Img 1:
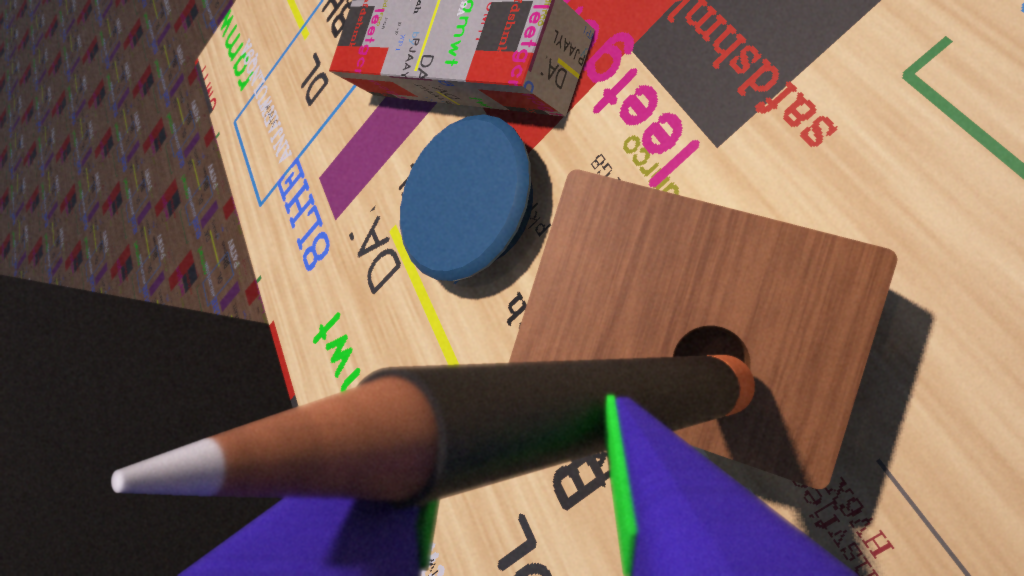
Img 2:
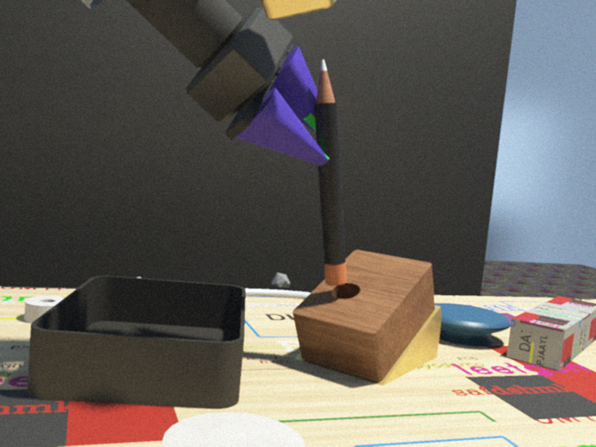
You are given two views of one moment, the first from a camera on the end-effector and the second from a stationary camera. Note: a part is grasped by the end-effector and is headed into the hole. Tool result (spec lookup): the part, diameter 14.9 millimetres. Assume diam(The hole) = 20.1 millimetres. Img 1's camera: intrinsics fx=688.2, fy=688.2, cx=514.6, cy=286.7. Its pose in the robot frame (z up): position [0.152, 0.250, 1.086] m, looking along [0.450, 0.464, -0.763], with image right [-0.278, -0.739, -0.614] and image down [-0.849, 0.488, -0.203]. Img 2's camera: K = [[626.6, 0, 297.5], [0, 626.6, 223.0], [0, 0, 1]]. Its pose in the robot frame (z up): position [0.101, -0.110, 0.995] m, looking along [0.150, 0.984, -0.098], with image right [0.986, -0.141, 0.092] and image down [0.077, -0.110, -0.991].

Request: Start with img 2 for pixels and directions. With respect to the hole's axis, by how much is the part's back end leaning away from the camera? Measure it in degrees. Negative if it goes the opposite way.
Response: 18
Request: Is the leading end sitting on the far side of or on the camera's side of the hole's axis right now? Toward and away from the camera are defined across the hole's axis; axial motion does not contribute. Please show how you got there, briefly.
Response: Leading end at [336, 283], hole at [345, 290]
Gap along the axis ≈ 8.1 mm
Pushed straight in, it lands at [337, 293]
Its miss has a component of 1.2 px towards the camera
Scale that way ≈ 0.79 px/mm
Offset = 1.2 / 0.79 = 1.5 mm
Answer: camera's side
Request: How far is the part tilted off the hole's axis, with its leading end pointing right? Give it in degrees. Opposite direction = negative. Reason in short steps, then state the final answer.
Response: Leading end at [336, 283]
50 mm back along its center line: [331, 210]
If it were straight, that would be at [325, 218]
The difference has a component of 6.9 px right
At about 1.52 px/mm, that's 6.9 / 1.52 = 4.5 mm
Its back end leans asin(4.5 / 50) = 5° that way, so its leading end points left
Answer: -5
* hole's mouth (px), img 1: [710, 363]
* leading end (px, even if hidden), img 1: [725, 384]
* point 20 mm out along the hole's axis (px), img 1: [713, 364]
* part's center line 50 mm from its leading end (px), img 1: [649, 396]
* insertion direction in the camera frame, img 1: [0.24, 0.09, 0.97]
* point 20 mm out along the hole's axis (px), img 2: [342, 266]
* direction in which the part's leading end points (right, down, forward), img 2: [0.07, 0.99, 0.14]
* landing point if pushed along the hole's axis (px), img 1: [723, 383]
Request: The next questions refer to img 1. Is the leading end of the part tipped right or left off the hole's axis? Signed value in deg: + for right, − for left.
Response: 19
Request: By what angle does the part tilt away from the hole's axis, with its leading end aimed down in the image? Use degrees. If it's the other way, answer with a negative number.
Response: 0
